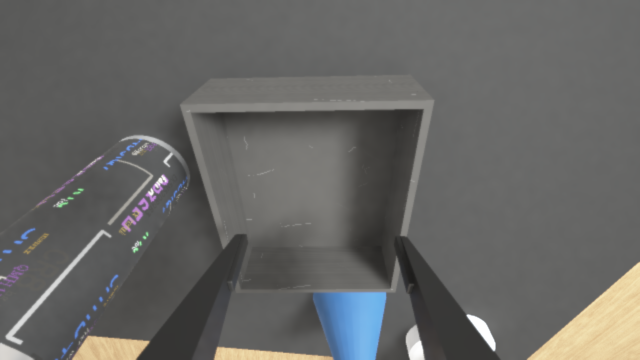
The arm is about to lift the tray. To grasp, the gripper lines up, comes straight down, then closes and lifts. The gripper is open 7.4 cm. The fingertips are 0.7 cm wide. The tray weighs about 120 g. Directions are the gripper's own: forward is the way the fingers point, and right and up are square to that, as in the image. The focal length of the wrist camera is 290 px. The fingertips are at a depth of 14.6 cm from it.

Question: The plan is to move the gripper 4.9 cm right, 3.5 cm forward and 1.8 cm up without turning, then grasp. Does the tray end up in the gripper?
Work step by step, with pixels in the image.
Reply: Open fingertips: (343, 170) and (473, 172)
Their height above the table: 3.5 cm
Way in: clear.
The fingers overlap it by 0.9 cm from their tips.
Width at the pads: 0.3 cm
Once gripped, the pads press on it head-on.
Weight: about 120 g
Center of mass: (313, 190), 6.2 cm horizontally from the middle of where it's gripped
The pads can hold that.
Answer: Yes
